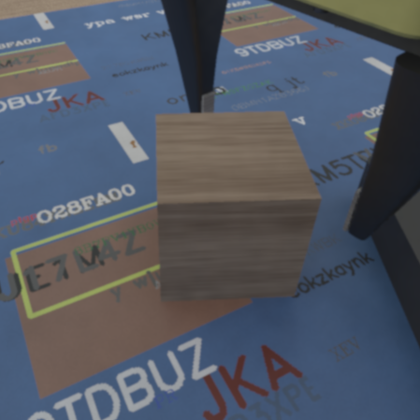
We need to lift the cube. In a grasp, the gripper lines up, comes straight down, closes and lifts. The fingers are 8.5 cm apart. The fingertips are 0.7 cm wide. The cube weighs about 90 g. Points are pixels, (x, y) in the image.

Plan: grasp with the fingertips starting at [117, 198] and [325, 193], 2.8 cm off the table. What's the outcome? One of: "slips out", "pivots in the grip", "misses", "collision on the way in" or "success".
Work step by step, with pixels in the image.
Way in: clear.
The fingers overlap it by 2.5 cm from their tips.
Width at the pads: 5.2 cm
Once gripped, the pads press on it head-on.
Weight: about 90 g
Center of mass: [224, 203], 0.3 cm horizontally from the middle of where it's gripped
The pads can hold that.
Answer: success
